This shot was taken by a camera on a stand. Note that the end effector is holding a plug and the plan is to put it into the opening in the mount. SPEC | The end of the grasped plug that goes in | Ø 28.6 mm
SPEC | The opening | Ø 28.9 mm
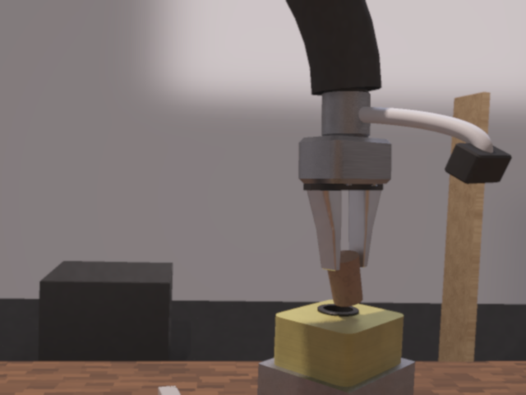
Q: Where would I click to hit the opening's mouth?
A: (338, 308)

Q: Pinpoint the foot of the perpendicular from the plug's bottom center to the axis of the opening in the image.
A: (338, 294)

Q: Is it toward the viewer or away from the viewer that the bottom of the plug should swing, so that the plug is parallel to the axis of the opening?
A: toward

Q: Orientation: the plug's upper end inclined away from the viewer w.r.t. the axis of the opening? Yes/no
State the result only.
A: no

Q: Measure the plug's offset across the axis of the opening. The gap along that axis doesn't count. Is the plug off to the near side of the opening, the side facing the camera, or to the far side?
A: near

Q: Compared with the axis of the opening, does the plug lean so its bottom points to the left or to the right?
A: right

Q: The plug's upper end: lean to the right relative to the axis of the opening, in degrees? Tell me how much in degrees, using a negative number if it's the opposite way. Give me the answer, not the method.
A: -10

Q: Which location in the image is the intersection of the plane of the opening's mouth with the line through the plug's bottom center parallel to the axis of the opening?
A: (347, 314)

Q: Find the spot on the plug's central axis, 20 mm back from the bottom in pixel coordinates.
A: (345, 279)

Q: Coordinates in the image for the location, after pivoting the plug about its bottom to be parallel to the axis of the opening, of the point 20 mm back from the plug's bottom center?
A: (349, 278)

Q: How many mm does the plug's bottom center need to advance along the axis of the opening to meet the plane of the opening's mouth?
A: 13.2 mm

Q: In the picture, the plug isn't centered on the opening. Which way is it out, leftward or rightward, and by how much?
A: Rightward, 8.7 mm

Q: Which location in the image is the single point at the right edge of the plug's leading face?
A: (363, 298)

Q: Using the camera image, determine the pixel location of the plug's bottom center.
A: (348, 299)

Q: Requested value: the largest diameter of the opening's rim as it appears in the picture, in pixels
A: 31 px

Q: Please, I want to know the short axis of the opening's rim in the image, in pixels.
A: 7 px
